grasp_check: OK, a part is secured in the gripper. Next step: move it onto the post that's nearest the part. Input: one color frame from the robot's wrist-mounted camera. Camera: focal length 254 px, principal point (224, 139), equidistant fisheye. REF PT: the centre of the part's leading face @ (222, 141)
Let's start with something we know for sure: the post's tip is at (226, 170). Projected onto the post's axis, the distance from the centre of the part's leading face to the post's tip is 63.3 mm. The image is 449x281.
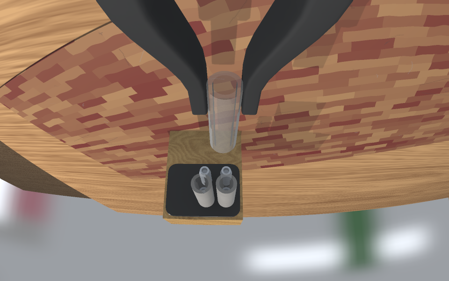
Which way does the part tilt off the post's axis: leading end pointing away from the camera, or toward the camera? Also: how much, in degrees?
Toward, 0.5 deg

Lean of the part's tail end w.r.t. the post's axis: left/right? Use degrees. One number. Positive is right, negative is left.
1.2

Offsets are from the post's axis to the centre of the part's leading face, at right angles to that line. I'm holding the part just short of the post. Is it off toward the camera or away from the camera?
It's off toward the camera.

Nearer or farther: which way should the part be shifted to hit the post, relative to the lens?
Farther
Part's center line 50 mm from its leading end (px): (224, 86)
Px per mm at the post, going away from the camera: 1.2
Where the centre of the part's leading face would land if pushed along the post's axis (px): (223, 175)
